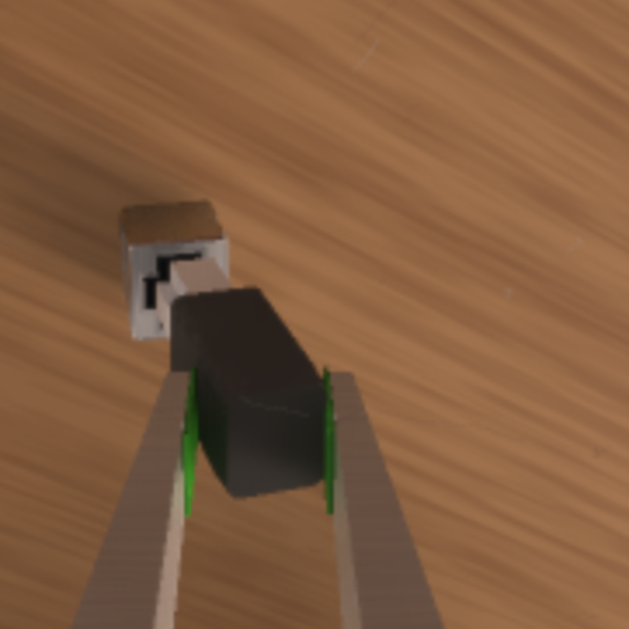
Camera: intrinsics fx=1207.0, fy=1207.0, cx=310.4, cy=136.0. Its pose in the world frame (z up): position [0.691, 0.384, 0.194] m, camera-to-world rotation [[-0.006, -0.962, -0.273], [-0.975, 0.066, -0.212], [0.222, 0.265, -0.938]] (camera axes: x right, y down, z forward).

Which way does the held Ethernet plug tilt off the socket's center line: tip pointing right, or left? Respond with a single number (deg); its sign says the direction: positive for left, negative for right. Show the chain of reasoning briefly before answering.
Tip at (192, 294)
30 mm back along its center line: (245, 386)
If it were straight, that would be at (221, 384)
The difference has a component of 21.7 px right
At about 7.75 px/mm, that's 21.7 / 7.75 = 2.8 mm
Its back end leans asin(2.8 / 30) = 5° that way, so its tip points left
So: 5
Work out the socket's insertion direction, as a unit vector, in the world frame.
[0.00, 0.00, -1.00]
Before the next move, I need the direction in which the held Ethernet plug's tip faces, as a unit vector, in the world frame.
[0.03, 0.10, -0.99]
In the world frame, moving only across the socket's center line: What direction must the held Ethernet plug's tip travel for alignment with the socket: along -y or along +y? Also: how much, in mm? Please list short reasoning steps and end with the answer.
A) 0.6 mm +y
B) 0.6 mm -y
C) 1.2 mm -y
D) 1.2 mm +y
Move right ≈ -1.4 mm, along [0.25, -0.97, 0.00]
Move to the far side ≈ 0.6 mm, along [-0.97, -0.25, 0.00]
y: -1.4 × -0.97 + 0.6 × -0.25 = 1.2 mm
So: D
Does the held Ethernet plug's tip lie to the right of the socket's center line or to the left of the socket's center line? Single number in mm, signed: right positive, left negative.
1.4
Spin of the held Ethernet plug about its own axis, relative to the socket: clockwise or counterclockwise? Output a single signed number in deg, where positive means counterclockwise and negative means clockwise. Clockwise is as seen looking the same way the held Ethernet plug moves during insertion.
-1
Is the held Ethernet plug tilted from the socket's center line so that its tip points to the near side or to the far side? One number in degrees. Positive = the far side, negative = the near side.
-3
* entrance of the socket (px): (180, 290)
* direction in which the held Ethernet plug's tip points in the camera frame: [-0.32, -0.28, 0.90]
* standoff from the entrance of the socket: 4.4 mm
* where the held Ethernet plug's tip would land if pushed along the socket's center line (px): (188, 283)
